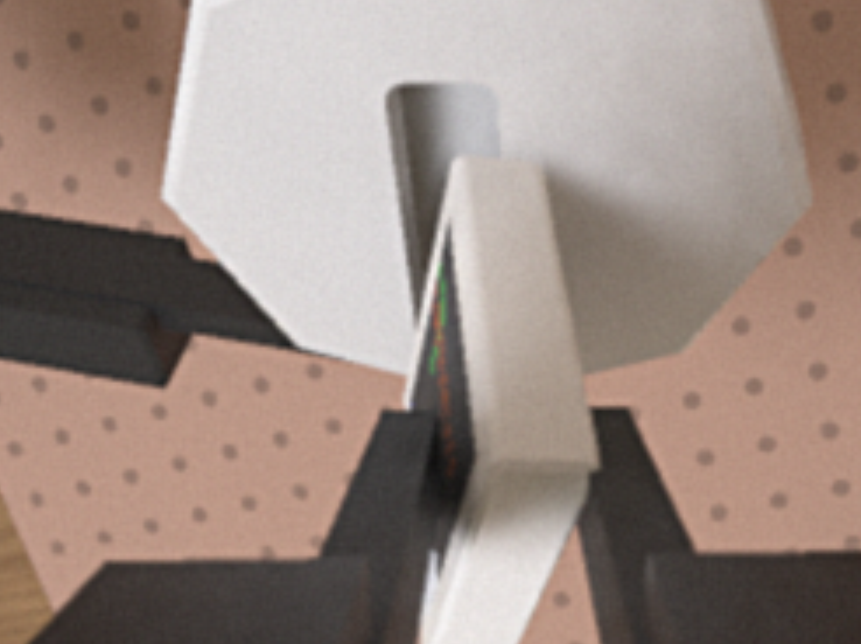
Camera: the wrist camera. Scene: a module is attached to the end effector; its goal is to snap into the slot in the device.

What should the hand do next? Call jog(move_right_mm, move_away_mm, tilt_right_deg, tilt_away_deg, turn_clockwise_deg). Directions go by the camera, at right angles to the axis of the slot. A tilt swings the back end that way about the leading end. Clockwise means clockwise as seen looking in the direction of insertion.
jog(-2.2, -7.5, -8, 3, -13)
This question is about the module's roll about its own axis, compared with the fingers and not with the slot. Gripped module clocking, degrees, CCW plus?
-12°
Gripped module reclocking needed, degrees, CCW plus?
+12°
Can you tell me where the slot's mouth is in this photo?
(452,238)
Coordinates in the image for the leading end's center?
(465,292)
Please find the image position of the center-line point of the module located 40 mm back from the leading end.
(496,545)
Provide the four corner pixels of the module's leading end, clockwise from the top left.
(459,155), (536,163), (470,398), (408,395)
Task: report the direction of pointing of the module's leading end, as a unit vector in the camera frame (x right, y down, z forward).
[-0.10, -0.82, 0.57]
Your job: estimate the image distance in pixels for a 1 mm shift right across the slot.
7.7
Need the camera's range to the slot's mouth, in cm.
14.4 cm
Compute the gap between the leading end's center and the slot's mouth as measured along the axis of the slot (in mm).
2.3 mm
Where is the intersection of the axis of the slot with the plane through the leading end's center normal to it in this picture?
(451,251)
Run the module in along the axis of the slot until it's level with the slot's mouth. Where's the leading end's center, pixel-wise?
(466,279)
